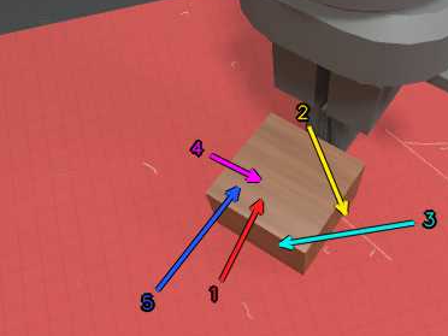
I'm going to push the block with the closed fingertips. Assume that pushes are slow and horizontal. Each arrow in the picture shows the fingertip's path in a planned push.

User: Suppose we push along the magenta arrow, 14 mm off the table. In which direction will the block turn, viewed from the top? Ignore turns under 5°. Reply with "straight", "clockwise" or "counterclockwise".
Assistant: straight
